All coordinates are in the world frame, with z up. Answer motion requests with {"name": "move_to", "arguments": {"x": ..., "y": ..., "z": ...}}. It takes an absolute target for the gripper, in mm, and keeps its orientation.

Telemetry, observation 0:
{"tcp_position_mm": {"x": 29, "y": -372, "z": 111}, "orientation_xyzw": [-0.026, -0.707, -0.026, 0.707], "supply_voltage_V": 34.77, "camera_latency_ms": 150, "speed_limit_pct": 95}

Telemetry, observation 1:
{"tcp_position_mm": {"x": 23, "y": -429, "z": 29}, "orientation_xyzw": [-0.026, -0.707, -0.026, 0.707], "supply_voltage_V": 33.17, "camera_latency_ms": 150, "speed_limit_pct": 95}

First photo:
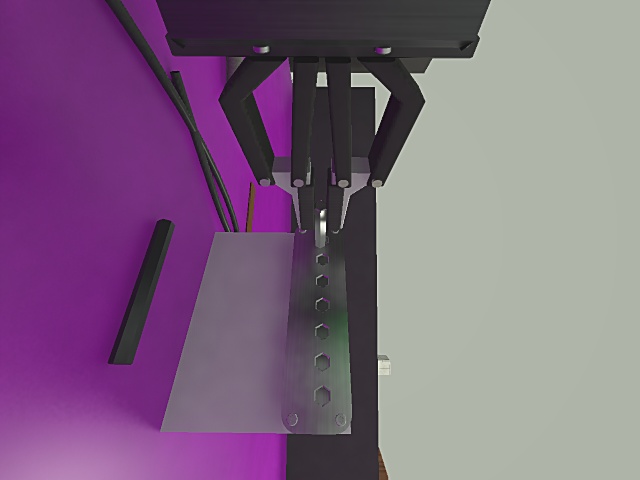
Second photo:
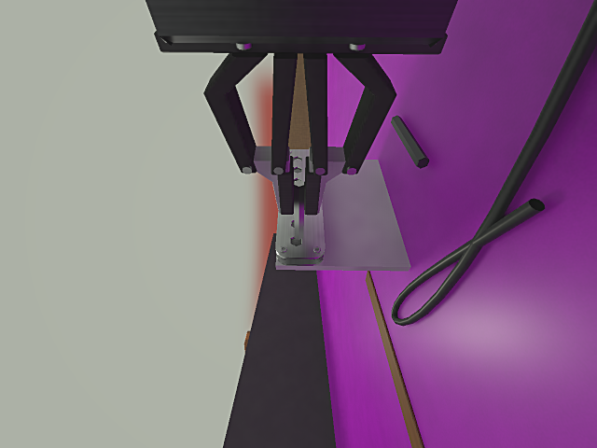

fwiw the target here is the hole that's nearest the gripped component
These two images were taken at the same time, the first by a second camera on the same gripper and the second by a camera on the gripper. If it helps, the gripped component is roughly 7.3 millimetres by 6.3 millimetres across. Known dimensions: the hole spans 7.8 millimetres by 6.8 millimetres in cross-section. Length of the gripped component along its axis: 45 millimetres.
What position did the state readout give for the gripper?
{"x": 23, "y": -429, "z": 29}

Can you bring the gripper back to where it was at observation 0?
{"name": "move_to", "arguments": {"x": 29, "y": -372, "z": 111}}
